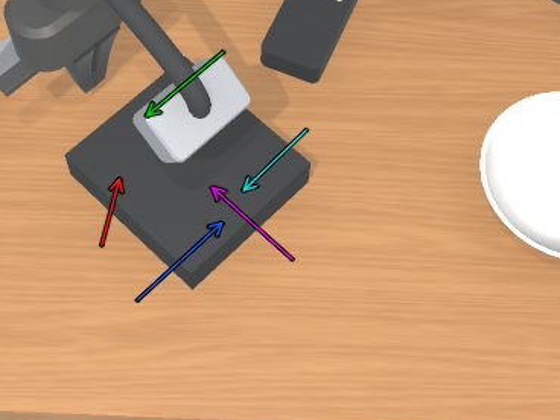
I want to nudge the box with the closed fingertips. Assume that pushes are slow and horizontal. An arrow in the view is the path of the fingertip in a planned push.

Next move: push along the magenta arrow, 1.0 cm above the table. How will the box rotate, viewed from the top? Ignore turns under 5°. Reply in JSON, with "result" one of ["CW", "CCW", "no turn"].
{"result": "no turn"}
